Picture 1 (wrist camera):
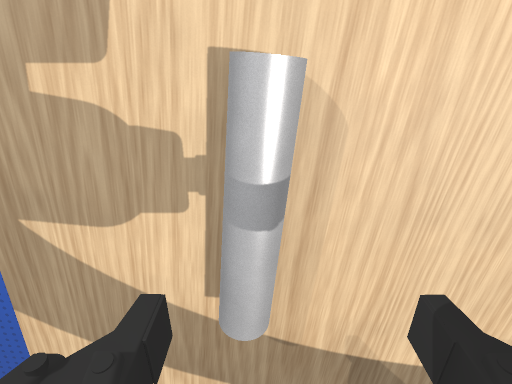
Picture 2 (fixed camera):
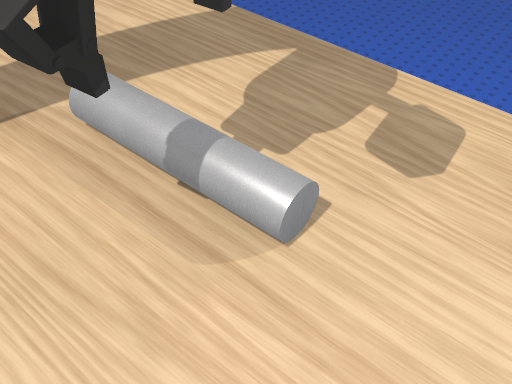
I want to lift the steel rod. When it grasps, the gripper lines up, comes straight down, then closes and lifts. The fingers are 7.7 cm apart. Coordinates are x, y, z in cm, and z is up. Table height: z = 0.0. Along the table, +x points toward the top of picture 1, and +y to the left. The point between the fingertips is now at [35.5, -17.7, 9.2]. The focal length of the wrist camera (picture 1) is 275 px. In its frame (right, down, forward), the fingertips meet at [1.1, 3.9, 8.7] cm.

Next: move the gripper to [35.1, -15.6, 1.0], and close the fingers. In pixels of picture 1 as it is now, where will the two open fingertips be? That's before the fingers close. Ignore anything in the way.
[176, 207] and [305, 207]

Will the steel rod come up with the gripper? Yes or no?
Yes

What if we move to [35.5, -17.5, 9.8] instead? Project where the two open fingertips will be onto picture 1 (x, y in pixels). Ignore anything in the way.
[157, 330] and [416, 331]

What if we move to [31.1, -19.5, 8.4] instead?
[231, 377] and [420, 378]

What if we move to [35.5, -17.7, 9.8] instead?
[163, 331] and [423, 333]

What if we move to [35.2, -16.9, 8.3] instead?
[154, 301] and [373, 301]
